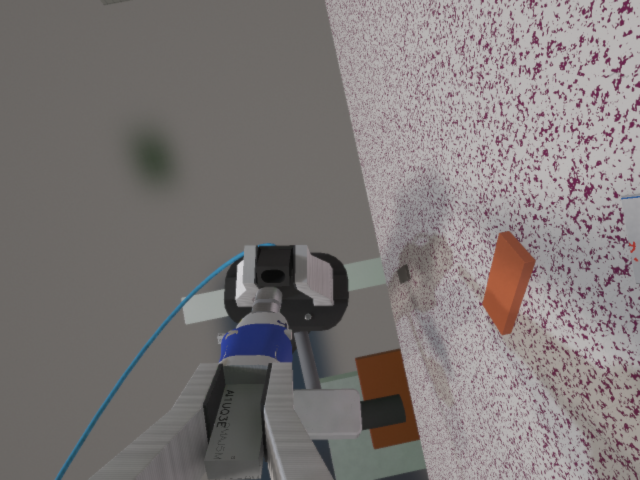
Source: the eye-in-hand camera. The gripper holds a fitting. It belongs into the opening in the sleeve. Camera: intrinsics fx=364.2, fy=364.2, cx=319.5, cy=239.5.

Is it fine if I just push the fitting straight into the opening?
Yes. It's lined up and straight, so guide it straight in.
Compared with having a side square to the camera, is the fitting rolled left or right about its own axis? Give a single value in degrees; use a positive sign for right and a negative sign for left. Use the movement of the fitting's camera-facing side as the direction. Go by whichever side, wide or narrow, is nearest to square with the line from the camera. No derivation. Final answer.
-14
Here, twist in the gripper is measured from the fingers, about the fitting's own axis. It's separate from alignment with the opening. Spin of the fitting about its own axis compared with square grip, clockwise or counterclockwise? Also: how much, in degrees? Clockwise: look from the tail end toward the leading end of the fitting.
0°
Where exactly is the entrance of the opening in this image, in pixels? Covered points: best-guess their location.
(273, 276)
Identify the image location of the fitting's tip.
(270, 291)
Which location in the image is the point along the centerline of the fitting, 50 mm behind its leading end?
(255, 361)
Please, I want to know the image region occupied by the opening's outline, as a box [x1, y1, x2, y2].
[261, 269, 285, 283]
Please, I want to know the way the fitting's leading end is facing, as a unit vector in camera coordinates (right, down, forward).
[-0.01, -0.43, 0.90]
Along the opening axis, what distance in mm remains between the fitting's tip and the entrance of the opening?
15.3 mm
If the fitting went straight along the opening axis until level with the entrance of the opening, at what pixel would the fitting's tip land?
(273, 276)
